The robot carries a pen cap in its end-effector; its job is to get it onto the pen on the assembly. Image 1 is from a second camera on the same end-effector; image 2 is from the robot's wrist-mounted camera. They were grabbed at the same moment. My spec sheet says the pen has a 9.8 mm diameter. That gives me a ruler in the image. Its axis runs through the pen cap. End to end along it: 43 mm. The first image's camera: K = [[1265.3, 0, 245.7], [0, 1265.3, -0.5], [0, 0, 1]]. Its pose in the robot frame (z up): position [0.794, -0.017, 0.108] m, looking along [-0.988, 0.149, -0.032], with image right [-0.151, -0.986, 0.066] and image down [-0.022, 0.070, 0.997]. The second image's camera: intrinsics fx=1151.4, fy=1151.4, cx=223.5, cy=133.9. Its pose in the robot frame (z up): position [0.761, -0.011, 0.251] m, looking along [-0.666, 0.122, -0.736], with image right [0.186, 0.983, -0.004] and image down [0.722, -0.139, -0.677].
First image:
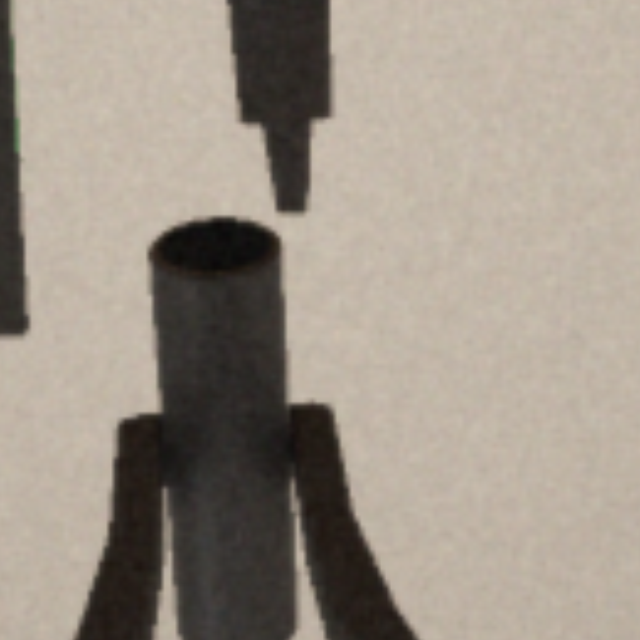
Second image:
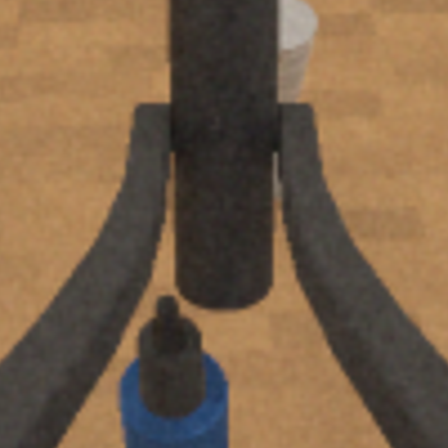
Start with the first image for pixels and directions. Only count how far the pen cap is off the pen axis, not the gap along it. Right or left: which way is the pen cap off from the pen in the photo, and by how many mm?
Left, 8 mm
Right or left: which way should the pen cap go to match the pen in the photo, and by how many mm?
Right, 8 mm
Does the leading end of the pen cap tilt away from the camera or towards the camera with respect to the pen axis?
towards
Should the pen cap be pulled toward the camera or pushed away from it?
pulled
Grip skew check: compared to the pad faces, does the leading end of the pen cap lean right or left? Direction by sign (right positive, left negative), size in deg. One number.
0.0
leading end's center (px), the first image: [215, 245]
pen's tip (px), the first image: [292, 212]
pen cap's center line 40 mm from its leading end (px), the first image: [236, 595]
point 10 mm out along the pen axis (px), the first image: [299, 318]
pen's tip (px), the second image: [166, 303]
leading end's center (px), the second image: [224, 282]
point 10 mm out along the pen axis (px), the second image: [163, 258]
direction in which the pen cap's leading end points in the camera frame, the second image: [0.00, 0.87, 0.50]
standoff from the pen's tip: 3 mm
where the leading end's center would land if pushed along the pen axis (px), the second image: [224, 294]
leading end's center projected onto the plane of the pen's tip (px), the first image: [213, 215]
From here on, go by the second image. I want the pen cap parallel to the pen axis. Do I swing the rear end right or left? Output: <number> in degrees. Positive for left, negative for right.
+1.1
